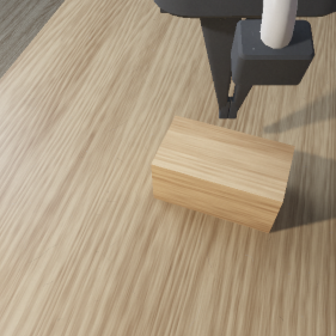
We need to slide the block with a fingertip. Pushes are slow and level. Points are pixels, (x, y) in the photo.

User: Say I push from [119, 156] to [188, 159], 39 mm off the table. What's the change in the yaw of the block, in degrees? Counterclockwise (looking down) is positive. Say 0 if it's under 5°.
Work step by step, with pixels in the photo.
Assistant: In the photo, it goes mostly right.
The center of mass is at [221, 173]. Projected to the push's height, it's at [223, 160].
The push's line passes through the center of mass.
Pushing right, through the center of mass, slides it with almost no turn.
Answer: 0
